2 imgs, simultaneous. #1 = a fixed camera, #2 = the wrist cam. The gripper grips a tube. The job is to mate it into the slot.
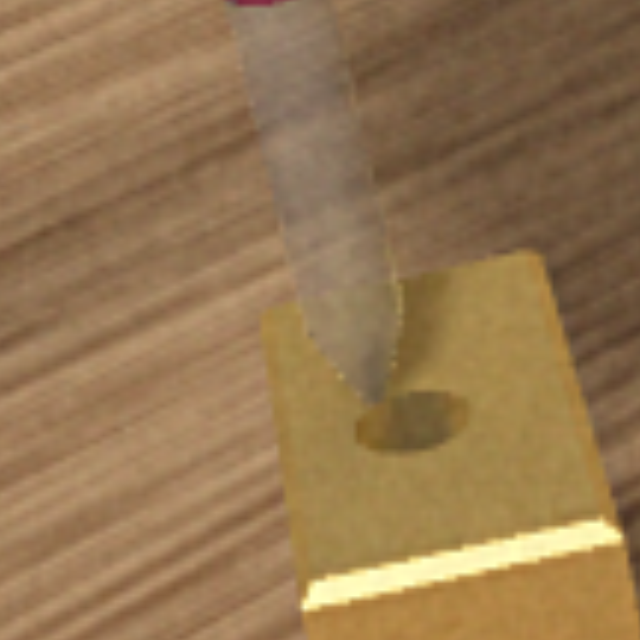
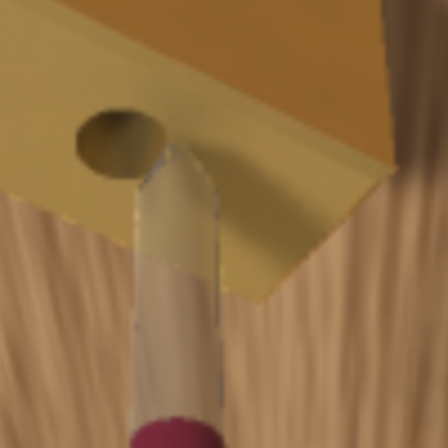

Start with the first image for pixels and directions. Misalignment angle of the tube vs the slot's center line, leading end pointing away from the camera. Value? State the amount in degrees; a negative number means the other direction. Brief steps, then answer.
Leading end at (373, 398)
30 mm back along its center line: (295, 70)
If it were straight, that would be at (299, 71)
The difference has a component of 2.7 px away from the camera
At about 5.24 px/mm, that's 2.7 / 5.24 = 0.5 mm
Its rear end leans asin(0.5 / 30) = 1° that way, so its leading end points toward the camera
Answer: -1

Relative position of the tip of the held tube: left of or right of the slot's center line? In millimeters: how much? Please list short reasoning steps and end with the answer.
Leading end at (373, 398), slot at (412, 421)
Gap along the axis ≈ 0.2 mm
Pushed straight in, it lands at (374, 400)
Its miss has a component of 33.0 px left
Scale that way ≈ 12.33 px/mm
Offset = 33.0 / 12.33 = 2.7 mm
Answer: left, 2.7 mm

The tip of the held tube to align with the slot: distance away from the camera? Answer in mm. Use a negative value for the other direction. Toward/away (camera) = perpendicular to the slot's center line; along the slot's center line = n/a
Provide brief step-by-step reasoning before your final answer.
The first image: leading end at (373, 398), slot at (412, 421)
The second image: leading end at (177, 148), slot at (122, 145)
Let g be the gap along the axis, d the offset away from the first image's camera, and s the offset to the right in the first image
s ≈ -2.7 mm
In the first image it looks 2.5 mm out along the axis: 0.87 g + 0.5 d = 2.5
In the second image it looks 5.5 mm across the axis (right is positive): 0.89 d - 0.45 s = 5.5
Solving: g = 0.1 mm, d = 4.8 mm
Answer: -4.8

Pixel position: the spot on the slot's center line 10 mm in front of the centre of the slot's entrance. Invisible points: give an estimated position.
(388, 314)

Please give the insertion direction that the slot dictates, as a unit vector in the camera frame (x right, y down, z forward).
[0.20, 0.90, 0.39]

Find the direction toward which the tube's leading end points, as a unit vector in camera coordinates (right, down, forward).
[0.22, 0.90, 0.37]

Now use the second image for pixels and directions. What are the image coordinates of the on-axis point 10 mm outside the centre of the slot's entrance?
(118, 215)

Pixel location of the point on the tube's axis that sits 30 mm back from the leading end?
(177, 378)

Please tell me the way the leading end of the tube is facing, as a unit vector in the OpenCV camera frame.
[0.00, -0.79, 0.62]

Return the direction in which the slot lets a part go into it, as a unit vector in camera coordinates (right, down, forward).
[0.02, -0.79, 0.62]

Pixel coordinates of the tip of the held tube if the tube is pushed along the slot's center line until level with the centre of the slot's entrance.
(177, 147)

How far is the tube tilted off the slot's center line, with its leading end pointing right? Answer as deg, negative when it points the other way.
-1

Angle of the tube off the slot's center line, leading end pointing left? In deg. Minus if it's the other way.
1

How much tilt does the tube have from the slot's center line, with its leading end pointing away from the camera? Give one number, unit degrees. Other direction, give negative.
0

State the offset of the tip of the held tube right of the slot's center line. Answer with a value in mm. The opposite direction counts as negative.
5.5

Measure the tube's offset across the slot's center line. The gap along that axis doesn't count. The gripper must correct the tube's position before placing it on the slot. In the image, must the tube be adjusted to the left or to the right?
To the left
